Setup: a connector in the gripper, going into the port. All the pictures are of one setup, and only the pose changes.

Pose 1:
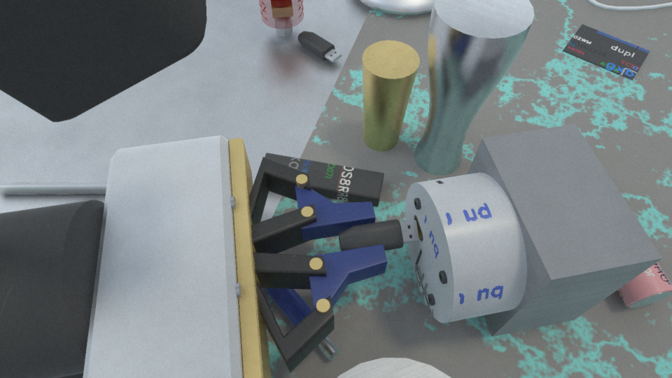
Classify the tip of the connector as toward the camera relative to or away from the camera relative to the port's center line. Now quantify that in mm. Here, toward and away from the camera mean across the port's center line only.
Away, 1.4 mm
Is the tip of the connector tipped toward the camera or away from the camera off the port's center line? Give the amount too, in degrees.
Toward, 0.3 degrees
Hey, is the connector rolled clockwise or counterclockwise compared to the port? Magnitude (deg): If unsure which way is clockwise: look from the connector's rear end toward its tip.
Clockwise, 27.9 degrees
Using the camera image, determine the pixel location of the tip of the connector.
(417, 230)
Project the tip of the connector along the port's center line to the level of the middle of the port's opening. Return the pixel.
(417, 230)

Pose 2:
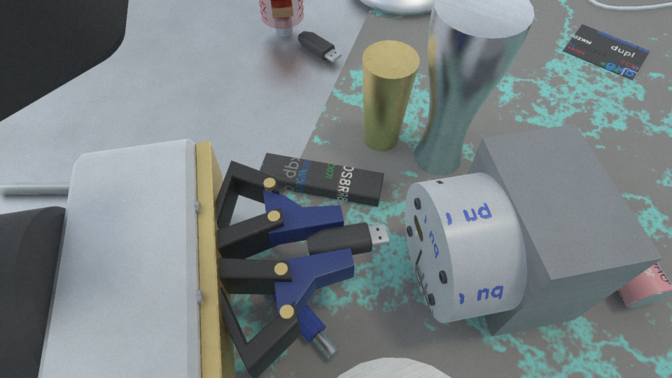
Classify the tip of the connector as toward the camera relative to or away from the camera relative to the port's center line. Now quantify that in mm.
0.0 mm
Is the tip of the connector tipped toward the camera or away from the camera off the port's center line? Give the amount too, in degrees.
0.0 degrees
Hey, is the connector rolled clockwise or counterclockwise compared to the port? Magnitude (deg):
0.0 degrees
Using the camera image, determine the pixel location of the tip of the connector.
(387, 233)
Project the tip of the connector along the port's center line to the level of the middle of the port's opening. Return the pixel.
(418, 228)

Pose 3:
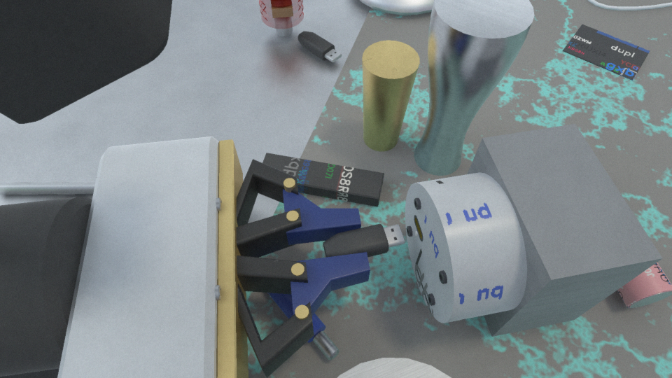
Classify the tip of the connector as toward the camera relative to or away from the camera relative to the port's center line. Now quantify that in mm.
Away, 2.2 mm
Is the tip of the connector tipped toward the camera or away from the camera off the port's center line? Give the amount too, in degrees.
Away, 1.4 degrees
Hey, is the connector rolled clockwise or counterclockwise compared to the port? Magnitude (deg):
Clockwise, 3.4 degrees
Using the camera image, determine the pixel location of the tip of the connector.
(401, 233)
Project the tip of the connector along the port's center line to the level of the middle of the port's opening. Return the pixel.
(417, 231)

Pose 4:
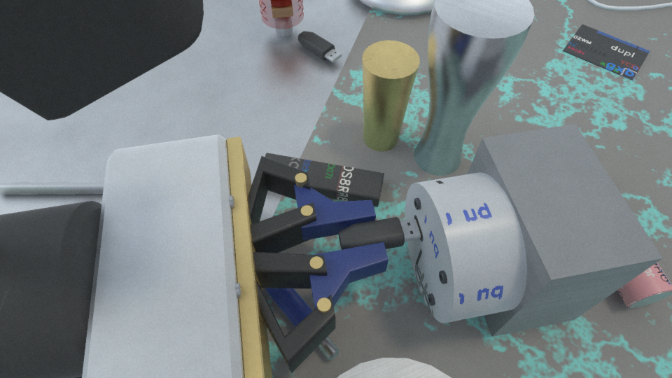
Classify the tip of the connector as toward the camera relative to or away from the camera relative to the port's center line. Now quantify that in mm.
0.0 mm
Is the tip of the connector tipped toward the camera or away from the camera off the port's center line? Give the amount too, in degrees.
Away, 0.3 degrees
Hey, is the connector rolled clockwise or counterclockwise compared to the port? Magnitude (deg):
0.0 degrees
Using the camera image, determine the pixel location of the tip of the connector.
(418, 228)
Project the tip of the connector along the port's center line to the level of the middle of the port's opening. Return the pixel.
(418, 228)
